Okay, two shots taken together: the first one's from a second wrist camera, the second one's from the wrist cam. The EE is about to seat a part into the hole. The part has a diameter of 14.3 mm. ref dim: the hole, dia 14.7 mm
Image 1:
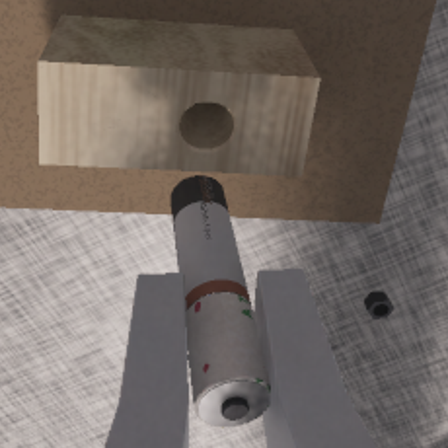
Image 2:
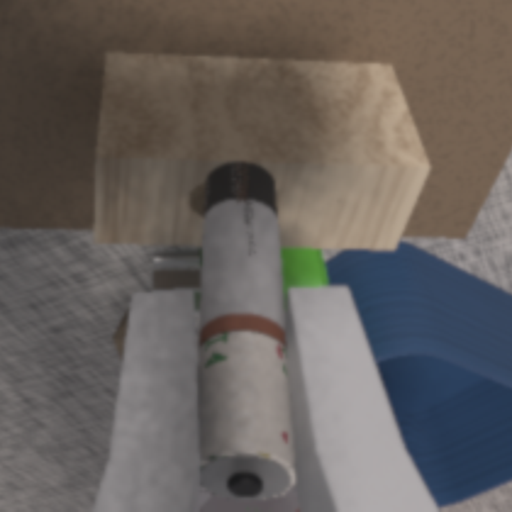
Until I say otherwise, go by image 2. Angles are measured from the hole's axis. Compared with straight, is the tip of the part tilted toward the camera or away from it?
The tip is tilted 4° away from the camera.
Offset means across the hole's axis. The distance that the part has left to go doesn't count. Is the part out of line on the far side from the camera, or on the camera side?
On the camera side, 15.7 mm.
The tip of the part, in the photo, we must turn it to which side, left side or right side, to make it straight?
left
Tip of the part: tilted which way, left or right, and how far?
4° to the right
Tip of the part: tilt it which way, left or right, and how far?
4° to the left
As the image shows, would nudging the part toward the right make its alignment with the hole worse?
Yes
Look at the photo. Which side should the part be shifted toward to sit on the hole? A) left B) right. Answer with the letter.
A
